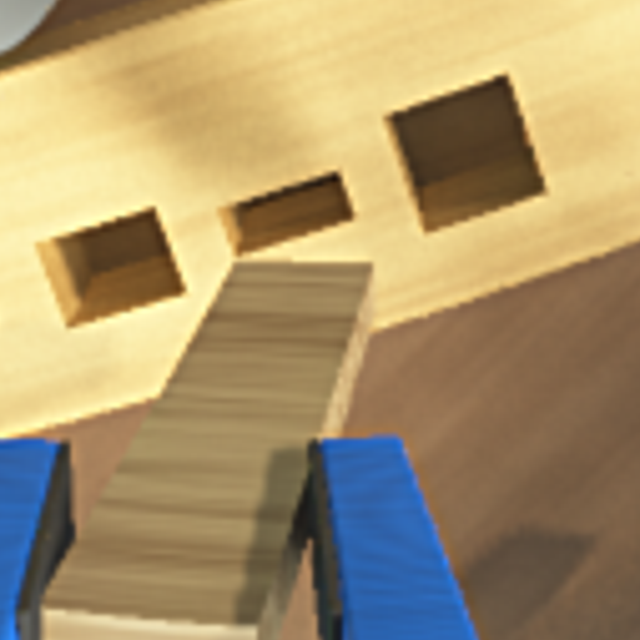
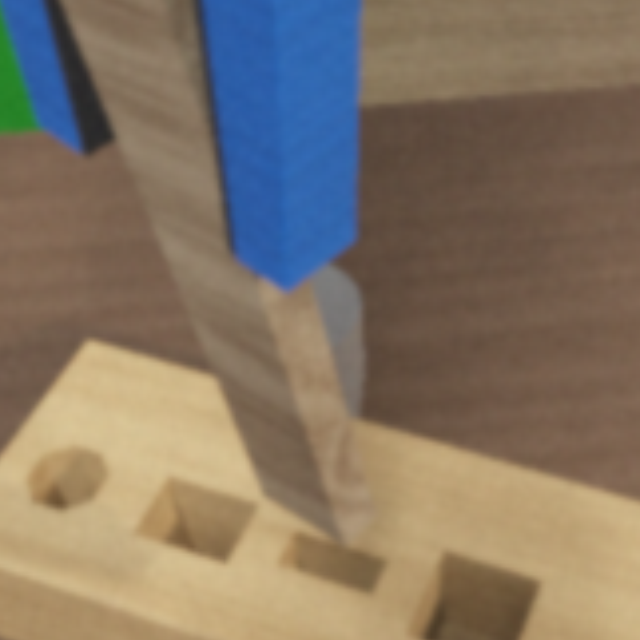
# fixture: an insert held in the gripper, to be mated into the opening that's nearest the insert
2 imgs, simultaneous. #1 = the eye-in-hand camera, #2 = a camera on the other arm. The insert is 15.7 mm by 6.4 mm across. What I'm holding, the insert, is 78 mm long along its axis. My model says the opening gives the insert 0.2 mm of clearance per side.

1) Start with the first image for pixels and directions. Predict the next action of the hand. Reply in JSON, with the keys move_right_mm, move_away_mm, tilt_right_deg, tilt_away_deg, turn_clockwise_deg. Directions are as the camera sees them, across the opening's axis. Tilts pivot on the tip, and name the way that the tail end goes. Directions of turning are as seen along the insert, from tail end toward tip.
{"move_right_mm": -3.0, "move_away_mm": -2.7, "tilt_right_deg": 7, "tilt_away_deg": -3, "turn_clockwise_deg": -19}
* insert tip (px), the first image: (304, 287)
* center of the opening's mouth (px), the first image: (286, 214)
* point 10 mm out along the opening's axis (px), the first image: (283, 236)
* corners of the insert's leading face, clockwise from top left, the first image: (235, 258), (374, 263), (374, 316), (236, 311)
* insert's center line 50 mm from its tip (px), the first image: (221, 485)
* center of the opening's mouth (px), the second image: (332, 562)
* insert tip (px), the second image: (319, 505)
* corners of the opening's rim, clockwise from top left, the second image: (294, 530), (389, 560), (372, 595), (275, 564)
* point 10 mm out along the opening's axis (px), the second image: (326, 525)
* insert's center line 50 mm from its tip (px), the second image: (213, 202)
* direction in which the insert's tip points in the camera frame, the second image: [0.11, 0.58, 0.81]
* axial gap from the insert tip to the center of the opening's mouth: 0.0205 m
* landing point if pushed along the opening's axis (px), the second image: (332, 584)
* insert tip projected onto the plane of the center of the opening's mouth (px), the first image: (308, 236)
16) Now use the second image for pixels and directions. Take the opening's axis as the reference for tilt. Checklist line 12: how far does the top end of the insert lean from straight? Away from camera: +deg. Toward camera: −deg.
3.9°
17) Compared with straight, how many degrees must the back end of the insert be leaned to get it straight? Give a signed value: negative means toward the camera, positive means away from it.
-3.9°
